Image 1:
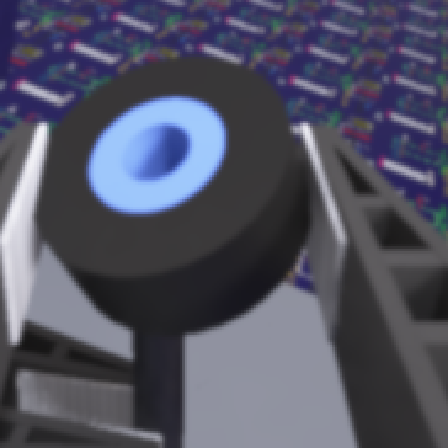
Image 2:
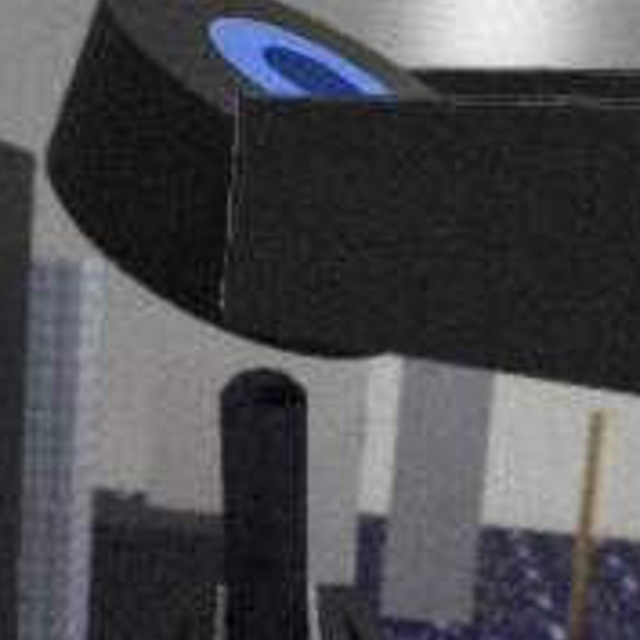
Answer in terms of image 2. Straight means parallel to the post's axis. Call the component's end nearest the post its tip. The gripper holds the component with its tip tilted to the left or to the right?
The tip is tilted to the left.
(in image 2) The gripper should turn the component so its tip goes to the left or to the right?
So the tip goes to the right.
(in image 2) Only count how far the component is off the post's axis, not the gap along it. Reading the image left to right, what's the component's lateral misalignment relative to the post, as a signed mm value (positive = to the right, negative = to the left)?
-1.8 mm
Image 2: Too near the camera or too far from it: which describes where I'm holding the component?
Too far from it.
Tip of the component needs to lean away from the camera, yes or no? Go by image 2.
No
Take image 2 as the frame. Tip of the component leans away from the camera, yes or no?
Yes
